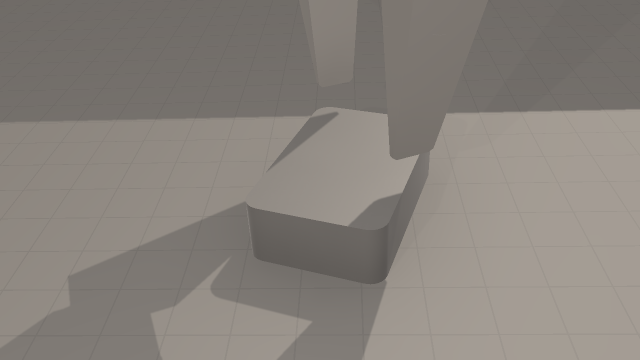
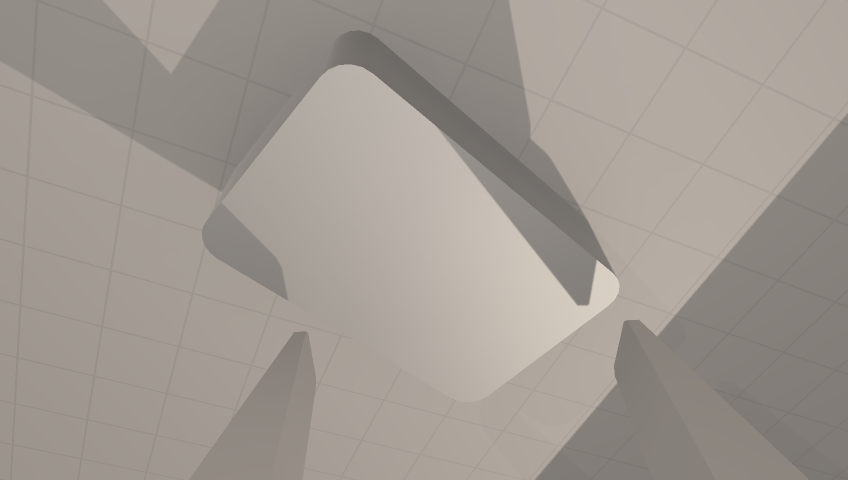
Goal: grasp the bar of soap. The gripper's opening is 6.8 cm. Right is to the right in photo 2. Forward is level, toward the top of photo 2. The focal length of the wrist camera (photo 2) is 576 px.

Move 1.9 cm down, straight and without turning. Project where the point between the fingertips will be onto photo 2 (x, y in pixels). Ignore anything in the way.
(458, 294)

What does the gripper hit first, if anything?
The bar of soap

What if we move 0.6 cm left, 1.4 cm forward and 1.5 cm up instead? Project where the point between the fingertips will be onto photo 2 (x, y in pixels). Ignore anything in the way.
(445, 349)
